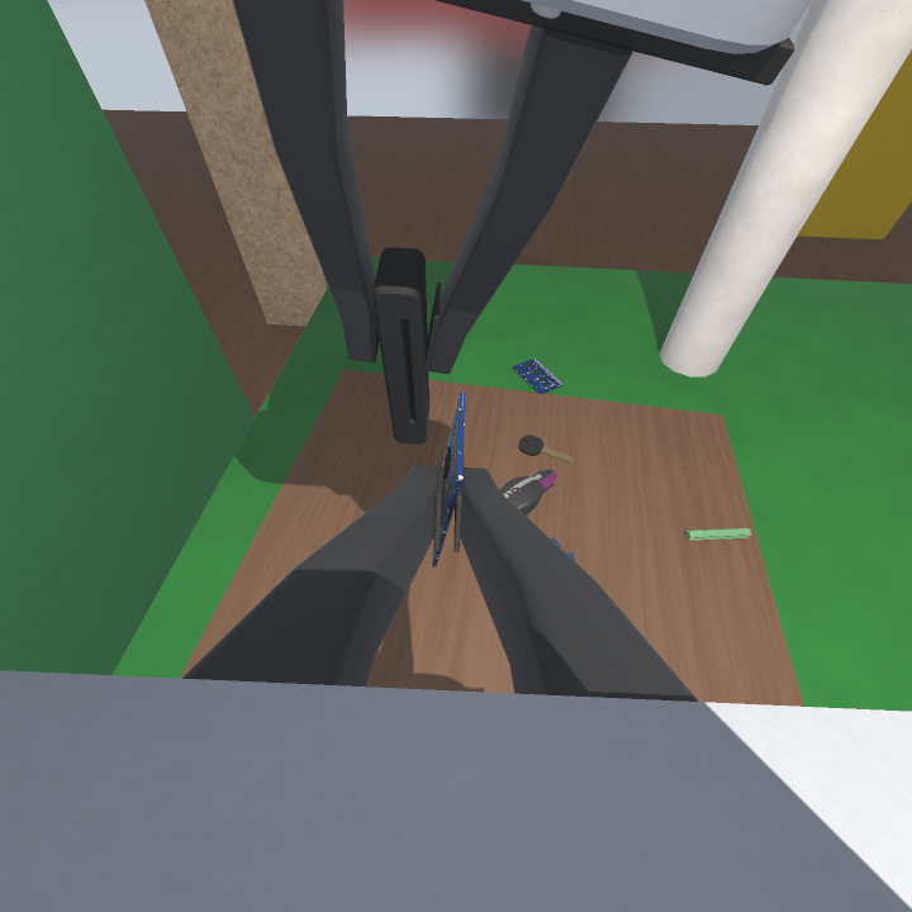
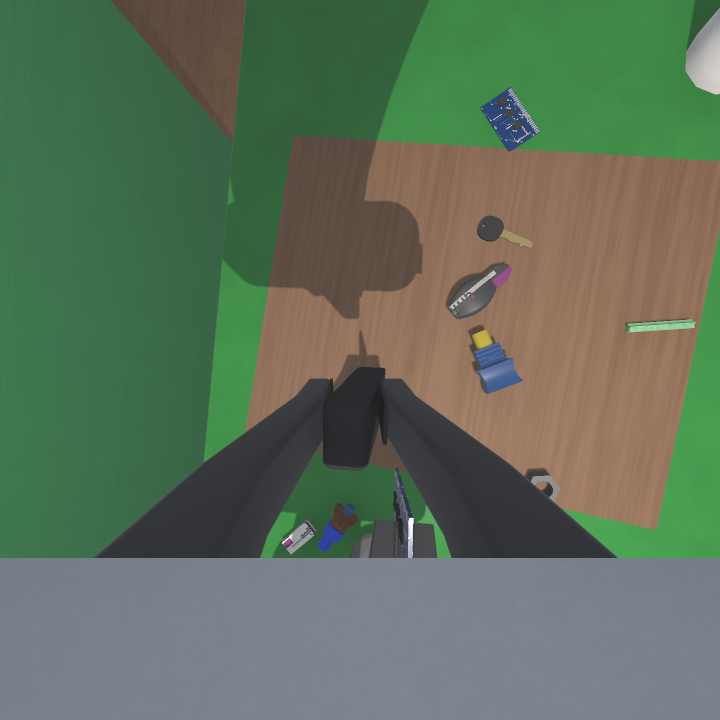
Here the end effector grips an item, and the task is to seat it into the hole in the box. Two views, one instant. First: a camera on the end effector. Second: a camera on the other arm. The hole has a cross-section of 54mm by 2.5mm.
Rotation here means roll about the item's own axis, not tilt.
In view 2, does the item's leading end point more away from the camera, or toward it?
toward
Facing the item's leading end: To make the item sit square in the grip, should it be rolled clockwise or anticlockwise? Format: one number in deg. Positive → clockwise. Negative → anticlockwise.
7
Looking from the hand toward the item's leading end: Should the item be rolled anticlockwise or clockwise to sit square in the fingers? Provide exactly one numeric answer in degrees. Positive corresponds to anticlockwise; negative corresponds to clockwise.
7
